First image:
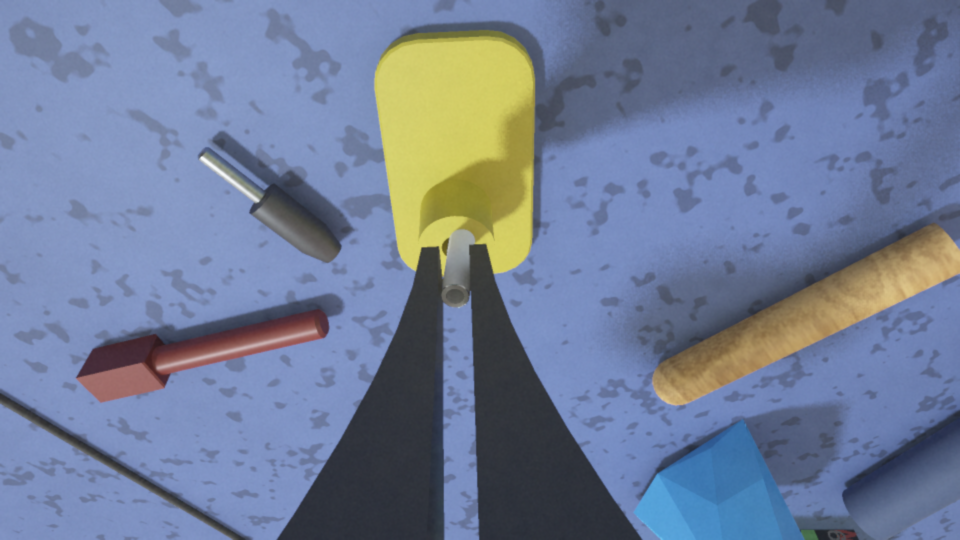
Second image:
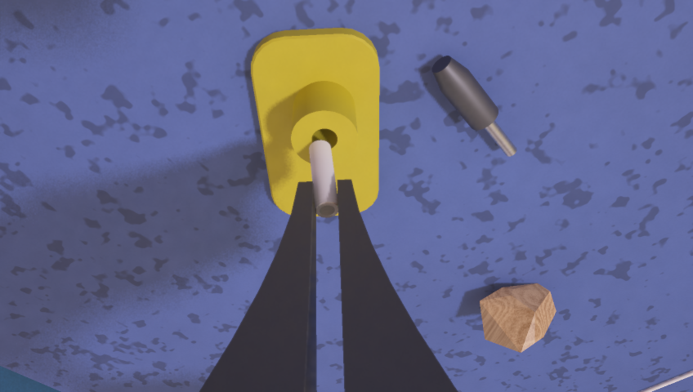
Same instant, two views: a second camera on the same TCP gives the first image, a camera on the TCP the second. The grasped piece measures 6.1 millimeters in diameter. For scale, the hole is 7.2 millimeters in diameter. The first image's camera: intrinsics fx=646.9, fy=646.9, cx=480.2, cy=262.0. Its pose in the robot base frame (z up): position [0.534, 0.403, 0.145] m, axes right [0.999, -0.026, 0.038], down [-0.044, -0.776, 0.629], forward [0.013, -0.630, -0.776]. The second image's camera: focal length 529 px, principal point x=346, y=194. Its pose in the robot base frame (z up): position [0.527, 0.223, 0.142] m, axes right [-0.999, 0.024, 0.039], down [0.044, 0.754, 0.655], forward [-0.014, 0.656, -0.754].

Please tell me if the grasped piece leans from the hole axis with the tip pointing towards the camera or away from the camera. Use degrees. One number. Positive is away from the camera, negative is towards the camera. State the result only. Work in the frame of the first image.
7
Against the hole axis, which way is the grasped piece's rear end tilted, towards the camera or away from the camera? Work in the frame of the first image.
towards
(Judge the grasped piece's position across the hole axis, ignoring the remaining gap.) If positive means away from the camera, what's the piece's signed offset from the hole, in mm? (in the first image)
-2.6 mm
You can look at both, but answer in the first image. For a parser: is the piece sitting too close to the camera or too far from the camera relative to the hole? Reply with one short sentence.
It is too close to the camera.
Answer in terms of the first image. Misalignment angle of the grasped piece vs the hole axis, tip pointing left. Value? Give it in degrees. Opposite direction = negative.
-4
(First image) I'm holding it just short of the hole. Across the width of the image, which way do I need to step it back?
To the left.
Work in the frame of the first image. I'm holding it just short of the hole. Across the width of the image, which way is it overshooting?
To the right.
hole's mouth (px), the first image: x=456, y=247
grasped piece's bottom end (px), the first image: x=462, y=240
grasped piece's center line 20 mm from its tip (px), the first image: x=456, y=288
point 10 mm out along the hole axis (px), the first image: x=456, y=274
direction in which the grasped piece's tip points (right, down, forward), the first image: [0.04, -0.54, 0.84]
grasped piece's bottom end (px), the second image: x=319, y=148
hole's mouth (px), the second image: x=324, y=139
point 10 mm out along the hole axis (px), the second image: x=324, y=161
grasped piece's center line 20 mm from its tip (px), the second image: x=326, y=201
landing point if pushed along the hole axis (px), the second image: x=319, y=147
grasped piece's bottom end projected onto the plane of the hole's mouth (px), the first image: x=462, y=238
